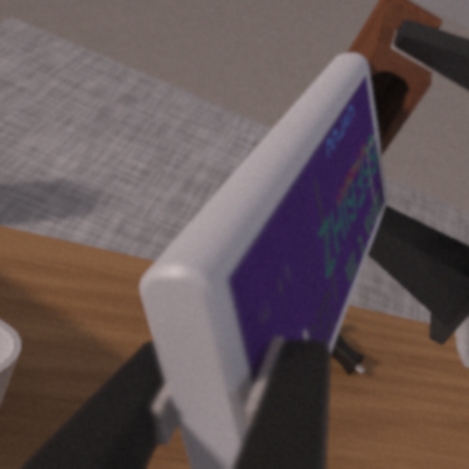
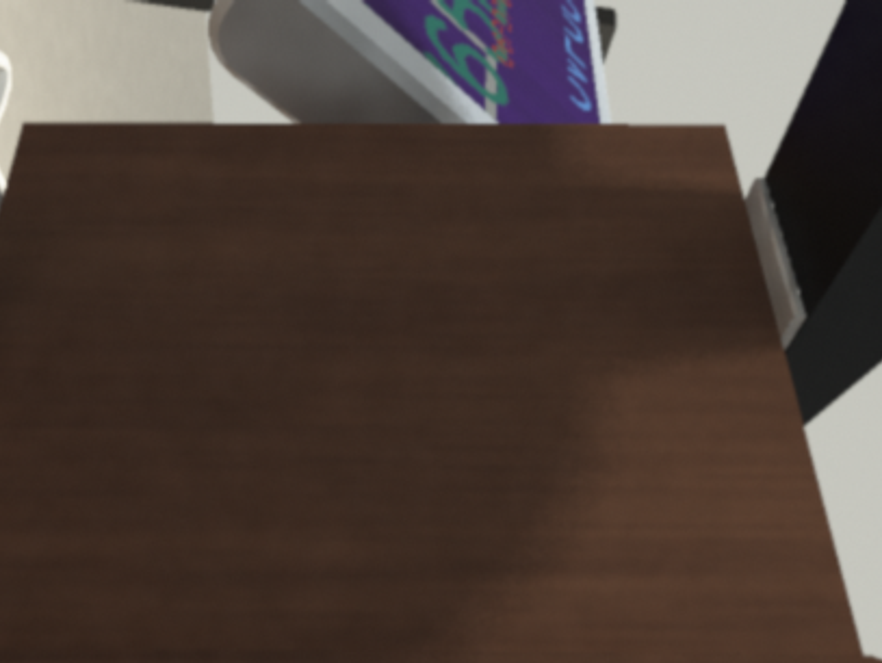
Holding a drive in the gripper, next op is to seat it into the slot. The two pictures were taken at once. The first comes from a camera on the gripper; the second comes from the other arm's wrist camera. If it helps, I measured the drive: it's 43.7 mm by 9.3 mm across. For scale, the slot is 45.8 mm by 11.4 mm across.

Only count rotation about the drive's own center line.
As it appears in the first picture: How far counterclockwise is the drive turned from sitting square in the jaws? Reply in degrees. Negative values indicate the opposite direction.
6
